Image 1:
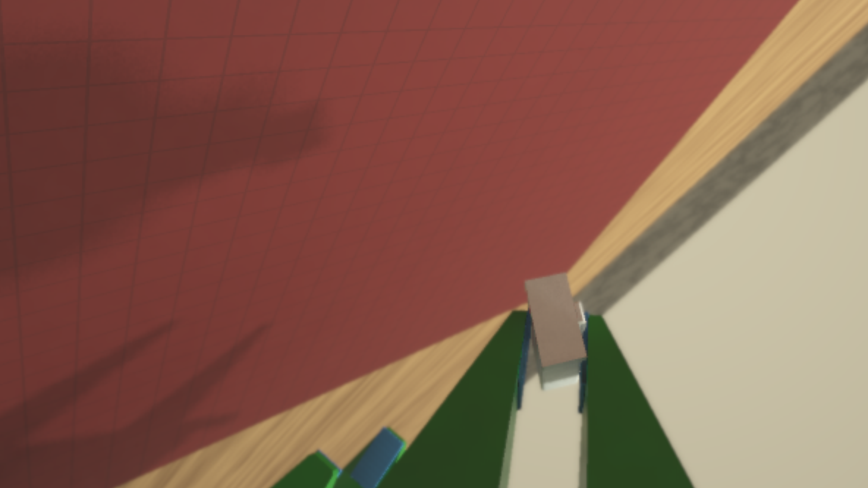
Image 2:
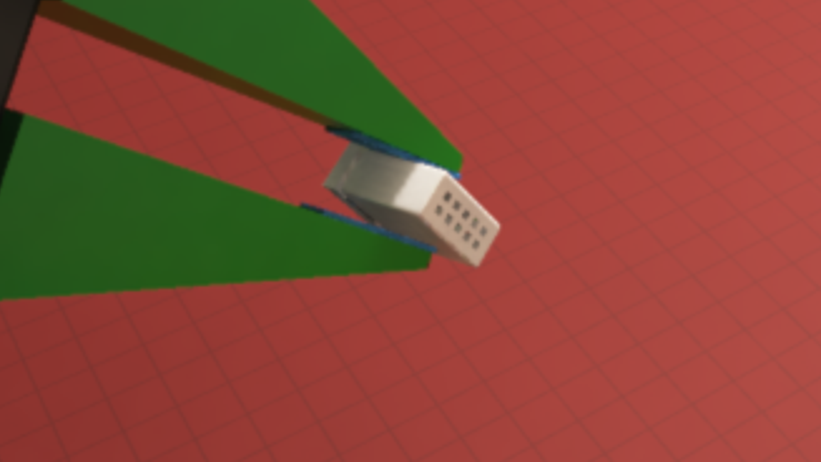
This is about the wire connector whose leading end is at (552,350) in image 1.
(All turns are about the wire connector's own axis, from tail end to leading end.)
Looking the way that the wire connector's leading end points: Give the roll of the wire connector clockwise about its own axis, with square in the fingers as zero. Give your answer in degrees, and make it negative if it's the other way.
-17
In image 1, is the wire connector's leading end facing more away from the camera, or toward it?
Away
